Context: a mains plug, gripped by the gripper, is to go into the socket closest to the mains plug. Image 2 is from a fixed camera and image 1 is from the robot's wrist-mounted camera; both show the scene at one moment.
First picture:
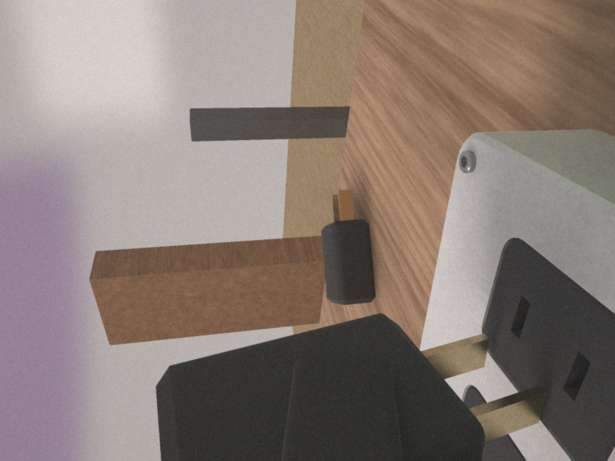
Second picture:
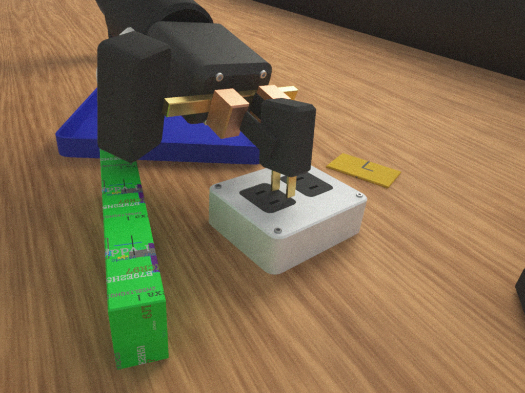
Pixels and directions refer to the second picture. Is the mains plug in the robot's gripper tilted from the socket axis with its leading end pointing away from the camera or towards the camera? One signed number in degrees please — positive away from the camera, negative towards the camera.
-8
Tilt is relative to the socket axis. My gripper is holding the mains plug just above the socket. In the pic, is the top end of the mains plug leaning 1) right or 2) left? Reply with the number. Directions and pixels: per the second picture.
2
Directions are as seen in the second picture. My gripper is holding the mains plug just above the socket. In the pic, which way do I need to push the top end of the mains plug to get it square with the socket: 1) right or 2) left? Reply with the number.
1
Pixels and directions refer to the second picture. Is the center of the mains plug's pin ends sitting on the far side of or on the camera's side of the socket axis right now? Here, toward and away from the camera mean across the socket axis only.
far side
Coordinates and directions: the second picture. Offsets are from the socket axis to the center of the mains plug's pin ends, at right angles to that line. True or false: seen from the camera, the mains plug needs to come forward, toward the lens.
True
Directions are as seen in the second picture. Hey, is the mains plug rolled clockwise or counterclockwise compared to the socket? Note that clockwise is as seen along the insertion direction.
counterclockwise
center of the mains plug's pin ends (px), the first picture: [511, 374]
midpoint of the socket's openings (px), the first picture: [546, 344]
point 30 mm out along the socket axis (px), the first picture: [350, 369]
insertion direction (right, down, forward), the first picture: [0.98, -0.06, 0.20]
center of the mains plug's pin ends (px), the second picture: [282, 193]
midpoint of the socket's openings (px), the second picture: [267, 197]
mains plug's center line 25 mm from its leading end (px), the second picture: [285, 153]
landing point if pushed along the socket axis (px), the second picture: [282, 195]
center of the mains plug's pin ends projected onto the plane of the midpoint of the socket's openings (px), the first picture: [517, 373]
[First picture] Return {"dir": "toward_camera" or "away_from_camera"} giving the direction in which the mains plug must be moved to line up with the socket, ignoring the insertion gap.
{"dir": "toward_camera"}
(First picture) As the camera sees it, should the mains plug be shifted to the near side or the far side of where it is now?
the near side
